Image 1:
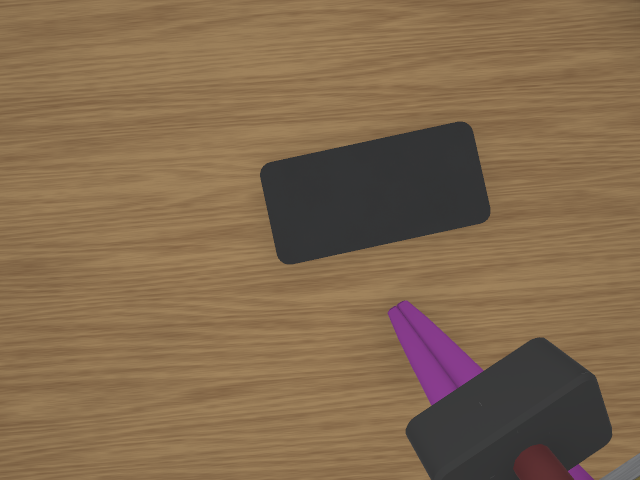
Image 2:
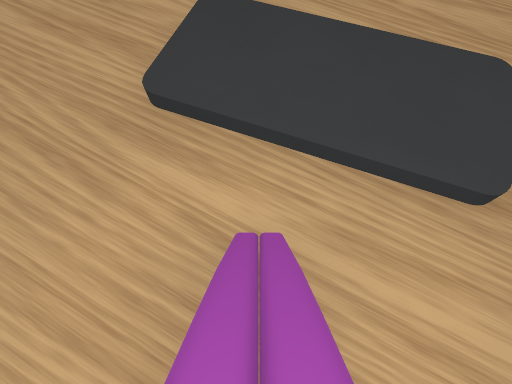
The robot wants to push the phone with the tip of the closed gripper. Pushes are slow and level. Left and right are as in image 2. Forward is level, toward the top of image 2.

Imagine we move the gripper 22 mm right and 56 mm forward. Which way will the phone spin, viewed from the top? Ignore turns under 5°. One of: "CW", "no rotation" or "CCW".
no rotation

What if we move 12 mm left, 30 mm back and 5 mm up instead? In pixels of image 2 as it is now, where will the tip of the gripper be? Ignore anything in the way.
[213, 363]

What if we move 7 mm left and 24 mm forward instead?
[239, 183]
